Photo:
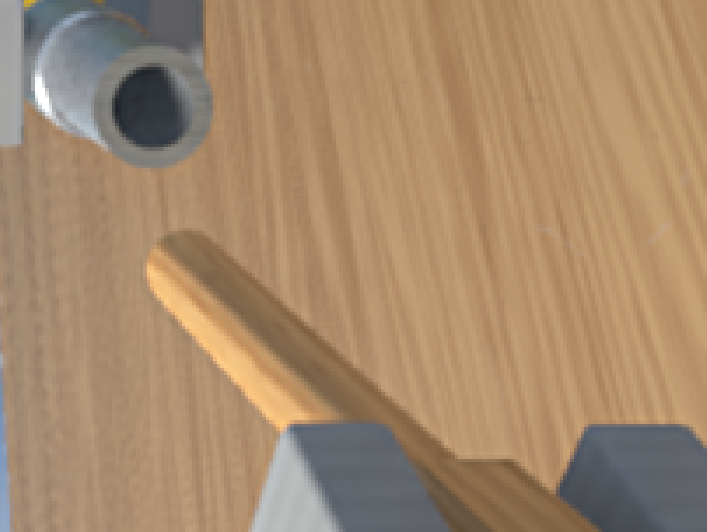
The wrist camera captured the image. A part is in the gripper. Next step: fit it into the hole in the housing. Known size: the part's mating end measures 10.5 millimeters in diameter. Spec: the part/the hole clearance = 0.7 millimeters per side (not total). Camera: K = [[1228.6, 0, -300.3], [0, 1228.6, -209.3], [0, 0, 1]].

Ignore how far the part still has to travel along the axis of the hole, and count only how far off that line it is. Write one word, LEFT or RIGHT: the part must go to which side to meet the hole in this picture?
LEFT
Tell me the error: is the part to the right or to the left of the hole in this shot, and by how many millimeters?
To the right, 1.6 millimeters
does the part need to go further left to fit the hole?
yes
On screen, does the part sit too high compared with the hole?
No
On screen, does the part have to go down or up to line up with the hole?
Up
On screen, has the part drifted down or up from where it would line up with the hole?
Down
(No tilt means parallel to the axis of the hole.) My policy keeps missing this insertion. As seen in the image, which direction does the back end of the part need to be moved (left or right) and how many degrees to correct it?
Right, 2 degrees
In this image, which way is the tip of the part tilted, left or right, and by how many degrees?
Right, 2 degrees
